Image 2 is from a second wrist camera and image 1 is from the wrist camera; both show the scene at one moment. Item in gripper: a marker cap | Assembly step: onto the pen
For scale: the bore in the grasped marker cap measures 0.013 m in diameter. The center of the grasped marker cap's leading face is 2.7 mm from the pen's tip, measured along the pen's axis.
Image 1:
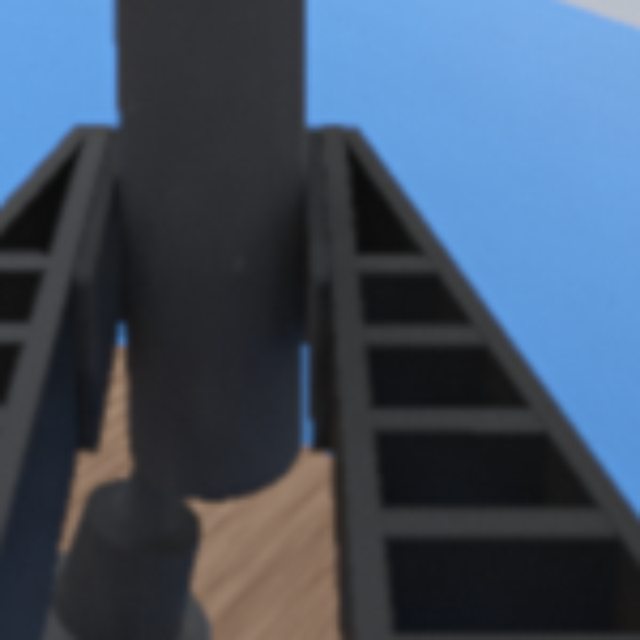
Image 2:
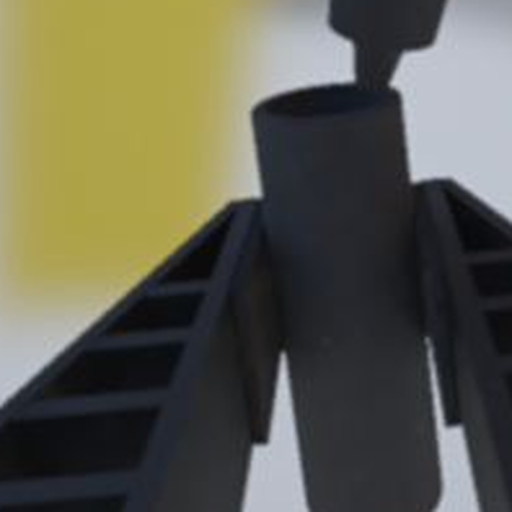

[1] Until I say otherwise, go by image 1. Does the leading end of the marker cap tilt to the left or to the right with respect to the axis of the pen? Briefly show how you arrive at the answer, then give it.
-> Leading end at (216, 437)
30 mm back along its center line: (212, 142)
If it were straight, that would be at (303, 127)
The difference has a component of 83.0 px to the left
At about 11.32 px/mm, that's 83.0 / 11.32 = 7.3 mm
Its back end leans asin(7.3 / 30) = 14° that way, so its leading end points to the right
So: Right

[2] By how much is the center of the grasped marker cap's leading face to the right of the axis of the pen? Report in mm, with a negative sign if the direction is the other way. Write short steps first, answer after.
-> Leading end at (216, 437), pen at (161, 453)
Gap along the axis ≈ 2.7 mm
Pushed straight on, it lands at (208, 465)
Its miss has a component of 48.2 px to the right
Scale that way ≈ 10.93 px/mm
Offset = 48.2 / 10.93 = 4.4 mm
So: 4.4

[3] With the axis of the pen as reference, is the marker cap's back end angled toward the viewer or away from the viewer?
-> Toward

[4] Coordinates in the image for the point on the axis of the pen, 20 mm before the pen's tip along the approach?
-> (219, 247)

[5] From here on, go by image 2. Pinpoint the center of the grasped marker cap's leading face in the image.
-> (325, 100)

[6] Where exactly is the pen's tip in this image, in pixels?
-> (371, 83)

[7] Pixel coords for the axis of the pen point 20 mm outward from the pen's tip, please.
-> (342, 239)

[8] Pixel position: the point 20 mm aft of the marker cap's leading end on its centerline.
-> (347, 273)

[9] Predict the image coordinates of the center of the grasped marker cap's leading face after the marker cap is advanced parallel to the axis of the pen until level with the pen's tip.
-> (329, 76)

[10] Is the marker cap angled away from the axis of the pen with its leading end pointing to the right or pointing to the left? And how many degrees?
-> 16° left

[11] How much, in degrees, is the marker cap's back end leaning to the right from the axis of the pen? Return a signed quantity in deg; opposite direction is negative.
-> 16
